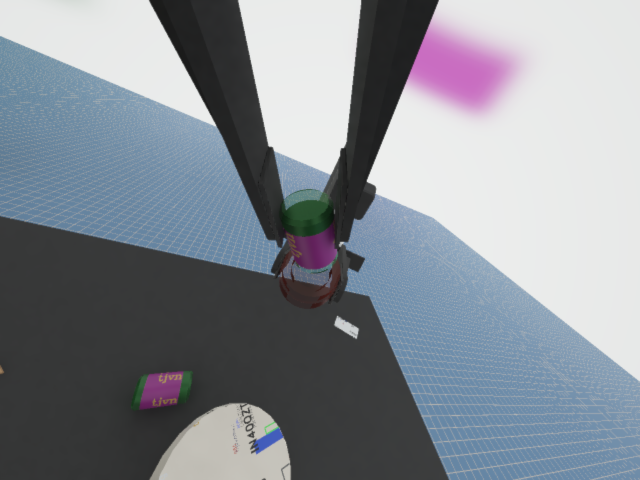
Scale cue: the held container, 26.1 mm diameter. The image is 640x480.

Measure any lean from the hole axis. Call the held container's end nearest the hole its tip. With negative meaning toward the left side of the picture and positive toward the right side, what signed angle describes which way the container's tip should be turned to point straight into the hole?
-19.0°
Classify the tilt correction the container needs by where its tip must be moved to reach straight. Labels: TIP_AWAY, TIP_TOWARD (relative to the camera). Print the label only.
TIP_AWAY
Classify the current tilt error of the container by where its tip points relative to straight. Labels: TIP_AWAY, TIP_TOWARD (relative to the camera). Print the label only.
TIP_TOWARD
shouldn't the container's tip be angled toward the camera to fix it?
no
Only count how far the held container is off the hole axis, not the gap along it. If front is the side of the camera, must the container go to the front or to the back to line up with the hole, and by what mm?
To the back, 2.8 mm.
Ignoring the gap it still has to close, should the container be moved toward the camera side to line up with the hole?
No
